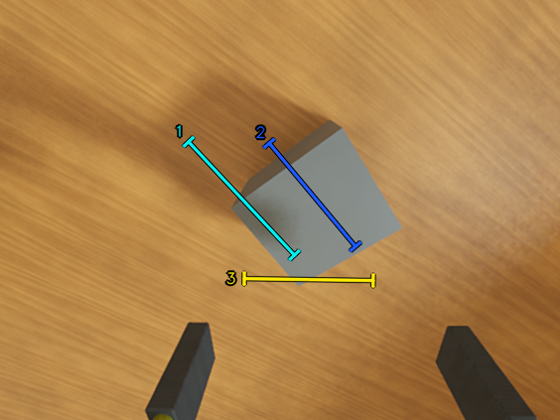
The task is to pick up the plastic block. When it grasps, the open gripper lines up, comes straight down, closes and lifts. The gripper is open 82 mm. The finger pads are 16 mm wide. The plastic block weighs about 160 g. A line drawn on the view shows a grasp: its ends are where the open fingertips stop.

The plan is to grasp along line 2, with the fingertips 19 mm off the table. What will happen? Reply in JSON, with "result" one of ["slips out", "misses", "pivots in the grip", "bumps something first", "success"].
{"result": "success"}
